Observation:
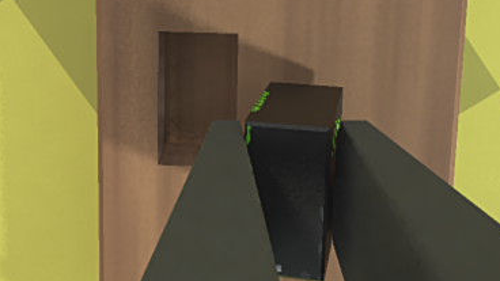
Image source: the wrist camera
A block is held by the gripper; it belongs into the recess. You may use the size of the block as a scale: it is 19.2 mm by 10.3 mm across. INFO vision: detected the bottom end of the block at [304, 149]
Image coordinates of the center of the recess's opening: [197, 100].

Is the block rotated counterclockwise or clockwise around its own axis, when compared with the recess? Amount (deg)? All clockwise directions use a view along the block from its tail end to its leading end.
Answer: 0°
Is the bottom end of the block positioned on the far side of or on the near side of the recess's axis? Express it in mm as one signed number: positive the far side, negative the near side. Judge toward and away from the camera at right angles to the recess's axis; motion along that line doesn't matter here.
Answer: 5.7
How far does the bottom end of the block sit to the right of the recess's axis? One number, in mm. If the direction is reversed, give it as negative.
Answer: 15.7
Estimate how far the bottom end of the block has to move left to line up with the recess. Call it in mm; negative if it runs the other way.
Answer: 15.7
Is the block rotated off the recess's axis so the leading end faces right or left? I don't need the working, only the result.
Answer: Right
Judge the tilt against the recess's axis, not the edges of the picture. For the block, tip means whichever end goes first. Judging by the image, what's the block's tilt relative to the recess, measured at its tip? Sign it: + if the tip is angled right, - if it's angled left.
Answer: 9°
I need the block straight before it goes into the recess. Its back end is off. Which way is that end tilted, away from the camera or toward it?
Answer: Toward the camera.
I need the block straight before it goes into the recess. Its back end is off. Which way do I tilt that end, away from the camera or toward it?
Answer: Away from the camera.
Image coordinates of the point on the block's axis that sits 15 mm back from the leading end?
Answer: [291, 182]
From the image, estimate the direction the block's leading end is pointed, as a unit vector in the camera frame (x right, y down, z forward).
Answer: [0.24, -0.14, 0.96]
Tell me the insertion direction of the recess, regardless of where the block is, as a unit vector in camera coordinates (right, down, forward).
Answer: [0.09, -0.22, 0.97]
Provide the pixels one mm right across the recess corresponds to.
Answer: 6.8
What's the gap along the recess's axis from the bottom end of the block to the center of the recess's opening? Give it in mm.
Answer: 2.5 mm
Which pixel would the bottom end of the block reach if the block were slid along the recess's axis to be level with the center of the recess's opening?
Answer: [303, 142]
